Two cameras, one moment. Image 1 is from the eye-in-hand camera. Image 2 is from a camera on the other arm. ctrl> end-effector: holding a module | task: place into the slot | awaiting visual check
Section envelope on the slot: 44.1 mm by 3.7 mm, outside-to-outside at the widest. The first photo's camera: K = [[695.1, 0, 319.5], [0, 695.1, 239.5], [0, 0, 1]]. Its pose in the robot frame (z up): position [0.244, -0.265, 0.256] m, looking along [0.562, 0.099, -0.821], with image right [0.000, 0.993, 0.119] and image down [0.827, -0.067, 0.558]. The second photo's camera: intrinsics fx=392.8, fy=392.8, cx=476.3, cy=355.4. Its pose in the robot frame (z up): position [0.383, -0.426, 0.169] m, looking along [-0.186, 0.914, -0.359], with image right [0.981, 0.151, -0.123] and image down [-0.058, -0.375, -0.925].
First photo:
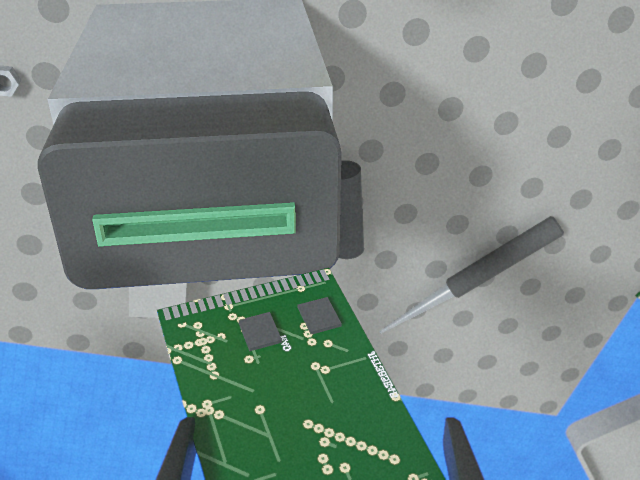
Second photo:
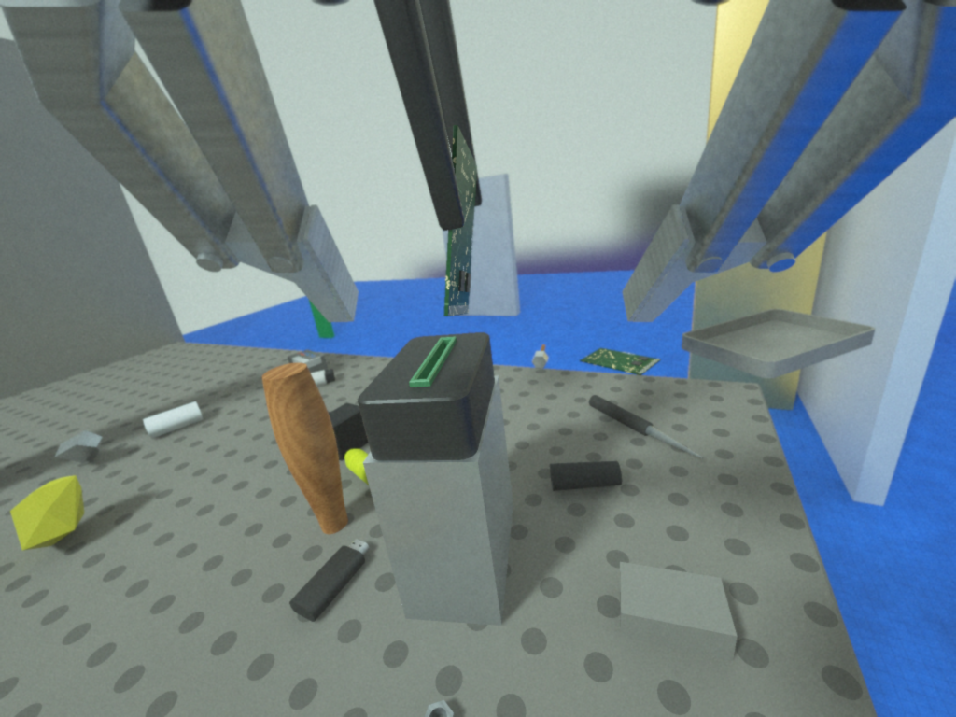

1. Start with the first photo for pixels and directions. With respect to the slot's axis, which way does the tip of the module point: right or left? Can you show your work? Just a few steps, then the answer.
Tip at (245, 289)
50 mm back along its center line: (323, 473)
If it were straight, that would be at (254, 464)
The difference has a component of 71.0 px right
At about 5.5 px/mm, that's 71.0 / 5.5 = 12.9 mm
Its back end leans asin(12.9 / 50) = 15° that way, so its tip points left
=> left
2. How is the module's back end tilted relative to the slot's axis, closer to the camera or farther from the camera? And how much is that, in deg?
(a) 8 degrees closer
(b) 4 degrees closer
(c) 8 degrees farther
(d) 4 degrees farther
c
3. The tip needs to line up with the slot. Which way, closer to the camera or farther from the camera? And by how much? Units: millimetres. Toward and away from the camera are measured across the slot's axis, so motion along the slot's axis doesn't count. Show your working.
The first photo: tip at (245, 289), slot at (196, 227)
The second photo: tip at (457, 314), slot at (435, 355)
Let g be the gap along the axis, d the offset away from the first photo's camera, and s the offset to the right in the first photo
s ≈ 11.6 mm
In the first photo it looks 14.0 mm out along the axis: 0.54 g + 0.84 d - 0.05 s = 14.0
In the second photo it looks 15.7 mm out along the axis: 0.94 g - 0.13 d + 0.32 s = 15.7
Solving: g = 13.9 mm, d = 8.4 mm
=> closer, 8.4 mm
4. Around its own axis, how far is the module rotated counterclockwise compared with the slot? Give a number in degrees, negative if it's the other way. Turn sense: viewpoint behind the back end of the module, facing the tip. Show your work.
Across its tip, its midline runs from (157, 311) to (327, 269)
Matched to the slot, that would run from (157, 311) to (327, 269)
So it's rolled about 0°
=> 0
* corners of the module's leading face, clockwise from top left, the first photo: (157, 308), (327, 267), (327, 271), (158, 313)
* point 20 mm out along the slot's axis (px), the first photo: (194, 277)
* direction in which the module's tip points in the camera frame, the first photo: [-0.36, -0.64, 0.68]
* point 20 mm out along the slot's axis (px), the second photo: (427, 309)
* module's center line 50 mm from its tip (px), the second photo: (464, 192)
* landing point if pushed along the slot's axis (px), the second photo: (461, 345)
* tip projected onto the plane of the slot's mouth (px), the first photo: (244, 255)
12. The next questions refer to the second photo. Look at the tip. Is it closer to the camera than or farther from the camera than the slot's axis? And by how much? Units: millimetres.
farther, 8.0 mm
